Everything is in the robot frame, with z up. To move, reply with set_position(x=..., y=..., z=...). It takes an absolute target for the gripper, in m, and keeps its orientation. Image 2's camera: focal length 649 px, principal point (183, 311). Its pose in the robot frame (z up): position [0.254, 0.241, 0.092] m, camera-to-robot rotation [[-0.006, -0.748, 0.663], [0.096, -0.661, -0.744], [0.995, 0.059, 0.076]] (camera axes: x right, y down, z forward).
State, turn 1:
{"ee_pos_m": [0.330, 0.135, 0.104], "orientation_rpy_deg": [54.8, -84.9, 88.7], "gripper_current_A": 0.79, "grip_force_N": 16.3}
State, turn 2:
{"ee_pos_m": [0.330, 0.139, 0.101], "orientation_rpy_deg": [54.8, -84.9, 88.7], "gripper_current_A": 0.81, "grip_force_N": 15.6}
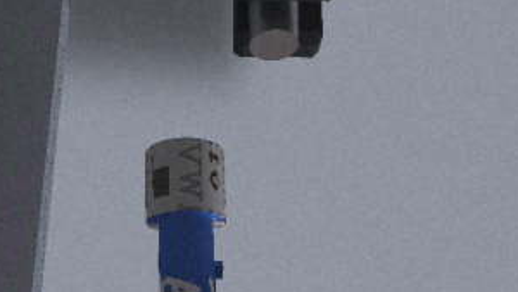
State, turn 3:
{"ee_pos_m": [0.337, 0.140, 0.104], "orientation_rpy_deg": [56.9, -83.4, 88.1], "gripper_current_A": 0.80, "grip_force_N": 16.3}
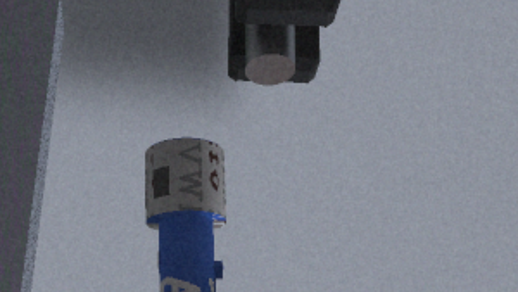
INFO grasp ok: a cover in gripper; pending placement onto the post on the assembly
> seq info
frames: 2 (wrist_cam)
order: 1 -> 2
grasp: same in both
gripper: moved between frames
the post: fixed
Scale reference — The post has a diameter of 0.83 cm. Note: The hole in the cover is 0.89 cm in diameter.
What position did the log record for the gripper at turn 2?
[0.330, 0.139, 0.101]
